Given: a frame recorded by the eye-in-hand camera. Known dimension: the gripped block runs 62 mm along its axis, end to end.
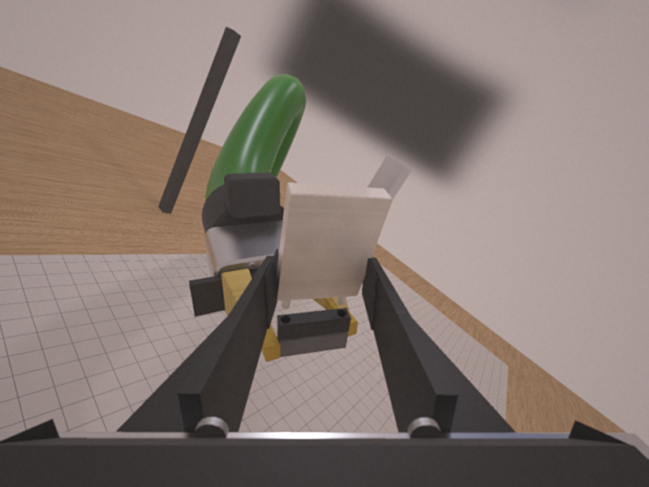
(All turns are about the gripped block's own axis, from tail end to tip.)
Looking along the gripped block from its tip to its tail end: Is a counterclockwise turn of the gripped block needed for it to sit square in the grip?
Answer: Yes
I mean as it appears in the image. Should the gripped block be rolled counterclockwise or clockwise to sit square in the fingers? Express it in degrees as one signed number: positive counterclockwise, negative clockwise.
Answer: -14
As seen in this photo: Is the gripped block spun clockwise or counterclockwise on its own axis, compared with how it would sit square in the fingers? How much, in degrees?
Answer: Counterclockwise, 14 deg
